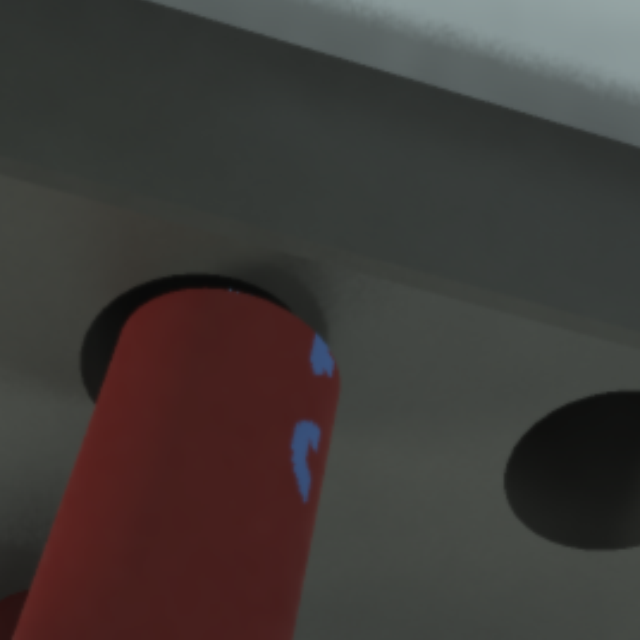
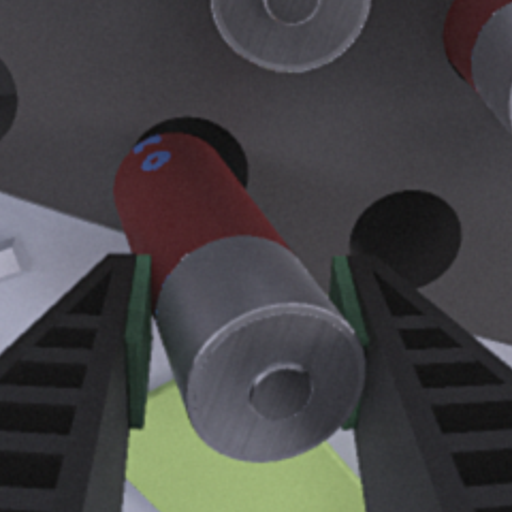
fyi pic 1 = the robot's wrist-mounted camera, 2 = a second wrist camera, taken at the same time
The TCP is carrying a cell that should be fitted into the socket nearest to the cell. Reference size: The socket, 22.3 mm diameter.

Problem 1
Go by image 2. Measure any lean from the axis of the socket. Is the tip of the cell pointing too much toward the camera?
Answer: No
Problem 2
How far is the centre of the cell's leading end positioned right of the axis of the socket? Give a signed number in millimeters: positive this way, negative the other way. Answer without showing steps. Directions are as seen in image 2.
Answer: -2.8
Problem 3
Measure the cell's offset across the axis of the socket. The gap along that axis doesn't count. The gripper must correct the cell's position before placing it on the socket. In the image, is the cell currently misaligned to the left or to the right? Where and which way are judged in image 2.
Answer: To the left
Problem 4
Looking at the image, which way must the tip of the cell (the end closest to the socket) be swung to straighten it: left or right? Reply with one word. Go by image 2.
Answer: right
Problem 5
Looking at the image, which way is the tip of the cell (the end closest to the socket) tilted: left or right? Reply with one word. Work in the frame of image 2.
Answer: left
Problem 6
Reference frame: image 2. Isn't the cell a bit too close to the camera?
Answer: No
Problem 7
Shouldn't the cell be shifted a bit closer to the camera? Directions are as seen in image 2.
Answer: Yes
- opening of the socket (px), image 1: (197, 365)
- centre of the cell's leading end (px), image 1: (228, 367)
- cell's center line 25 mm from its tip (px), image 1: (165, 600)
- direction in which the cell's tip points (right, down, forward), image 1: [0.21, -0.59, 0.78]
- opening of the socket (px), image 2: (187, 173)
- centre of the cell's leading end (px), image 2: (170, 188)
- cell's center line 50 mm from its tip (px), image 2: (236, 310)
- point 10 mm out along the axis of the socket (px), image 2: (186, 197)
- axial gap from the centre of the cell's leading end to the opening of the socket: 2.4 mm
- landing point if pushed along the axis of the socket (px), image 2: (171, 182)
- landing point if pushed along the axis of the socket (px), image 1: (228, 350)
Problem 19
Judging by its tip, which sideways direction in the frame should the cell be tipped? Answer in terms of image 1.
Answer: Left
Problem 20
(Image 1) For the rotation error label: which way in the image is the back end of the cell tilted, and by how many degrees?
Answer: Left, 12°
